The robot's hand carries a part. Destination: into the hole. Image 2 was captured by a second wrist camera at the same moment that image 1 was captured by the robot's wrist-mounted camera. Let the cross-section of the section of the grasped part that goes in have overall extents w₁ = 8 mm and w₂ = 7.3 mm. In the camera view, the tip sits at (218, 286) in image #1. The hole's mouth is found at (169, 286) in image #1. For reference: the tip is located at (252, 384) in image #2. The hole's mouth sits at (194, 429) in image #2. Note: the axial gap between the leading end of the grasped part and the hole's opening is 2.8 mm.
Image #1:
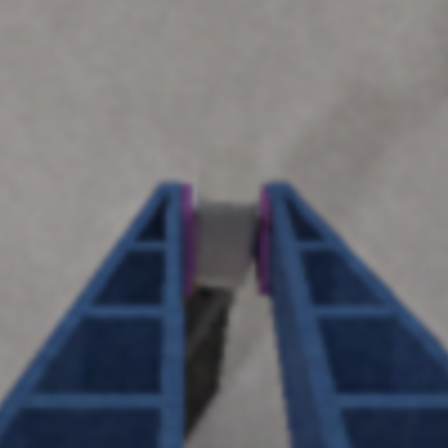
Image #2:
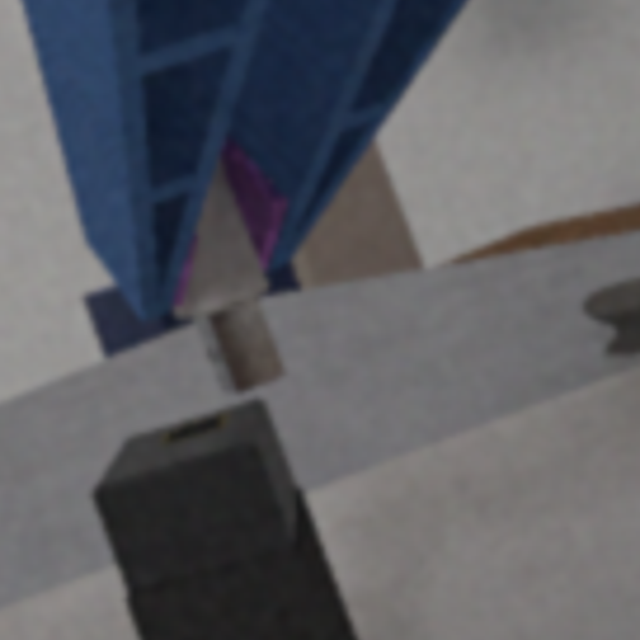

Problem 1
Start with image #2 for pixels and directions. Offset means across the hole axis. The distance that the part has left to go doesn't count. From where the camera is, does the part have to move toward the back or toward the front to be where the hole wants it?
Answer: front
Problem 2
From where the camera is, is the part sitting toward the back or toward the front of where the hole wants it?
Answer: back
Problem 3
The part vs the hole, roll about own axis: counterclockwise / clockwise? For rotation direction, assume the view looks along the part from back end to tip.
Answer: Counterclockwise
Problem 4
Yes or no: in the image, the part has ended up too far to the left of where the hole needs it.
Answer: No
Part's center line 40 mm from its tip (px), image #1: (229, 192)
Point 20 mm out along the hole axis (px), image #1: (170, 244)
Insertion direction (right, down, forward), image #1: [-0.02, 0.58, 0.82]
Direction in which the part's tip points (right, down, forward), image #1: [-0.02, 0.58, 0.82]
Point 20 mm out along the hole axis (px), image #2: (144, 295)
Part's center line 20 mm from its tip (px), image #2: (203, 252)
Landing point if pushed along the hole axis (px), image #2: (259, 403)
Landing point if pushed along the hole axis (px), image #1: (218, 292)
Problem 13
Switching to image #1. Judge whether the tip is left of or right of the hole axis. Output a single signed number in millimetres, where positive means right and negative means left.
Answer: +10.4
